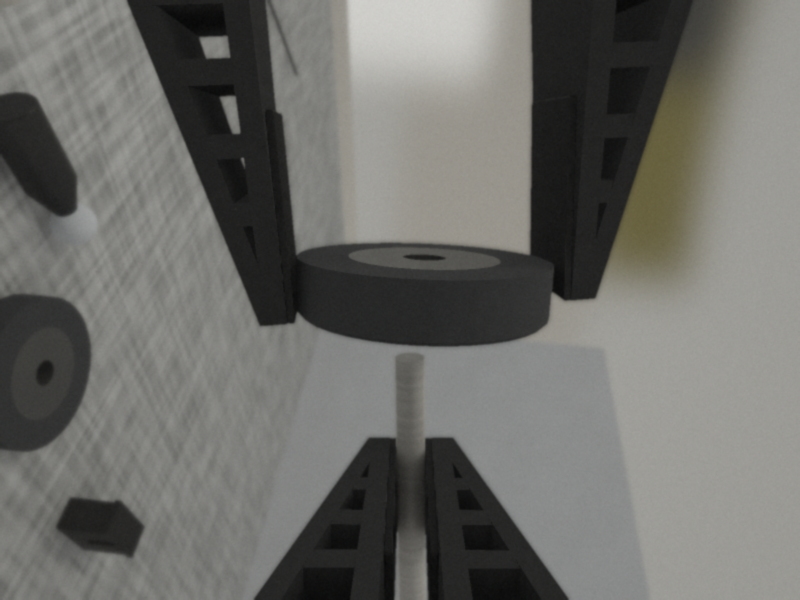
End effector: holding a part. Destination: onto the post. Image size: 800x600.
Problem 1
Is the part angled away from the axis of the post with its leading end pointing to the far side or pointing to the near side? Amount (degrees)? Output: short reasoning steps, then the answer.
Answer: If it were straight, the part would be seen about 74° from end-on
It's seen about 77° from end-on
Its rear end leans 77 - 74 = 3° to the far side, so its leading end points to the near side
Answer: Near side, 3°
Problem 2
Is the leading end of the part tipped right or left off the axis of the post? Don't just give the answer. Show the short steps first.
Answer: Leading end at x=421, y=312
10 mm back along its center line: x=424, y=256
If it were straight, that would be at x=421, y=256
The difference has a component of 2.6 px right
At about 5.74 px/mm, that's 2.6 / 5.74 = 0.5 mm
Its rear end leans asin(0.5 / 10) = 3° that way, so its leading end points left
Answer: Left
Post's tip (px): x=409, y=357
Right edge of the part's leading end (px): x=545, y=317
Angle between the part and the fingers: 6°
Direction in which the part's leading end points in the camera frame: [-0.03, 0.98, 0.21]
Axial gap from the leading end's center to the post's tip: 8.5 mm
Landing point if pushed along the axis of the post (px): x=422, y=357
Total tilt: 3°
